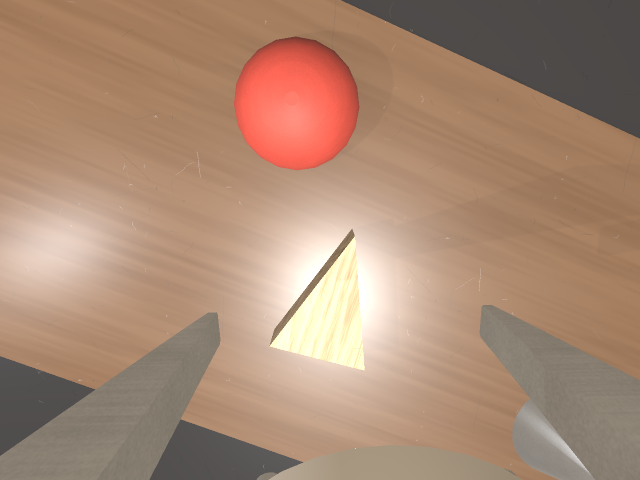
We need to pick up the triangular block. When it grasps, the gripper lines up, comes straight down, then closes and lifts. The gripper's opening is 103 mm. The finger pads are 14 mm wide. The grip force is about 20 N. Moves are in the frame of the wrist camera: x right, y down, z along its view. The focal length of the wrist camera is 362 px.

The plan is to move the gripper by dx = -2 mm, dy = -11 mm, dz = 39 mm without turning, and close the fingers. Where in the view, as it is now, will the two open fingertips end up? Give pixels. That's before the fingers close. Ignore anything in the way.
(235, 286) and (441, 280)

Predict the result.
A finger catches its edge, and pushes it aside.
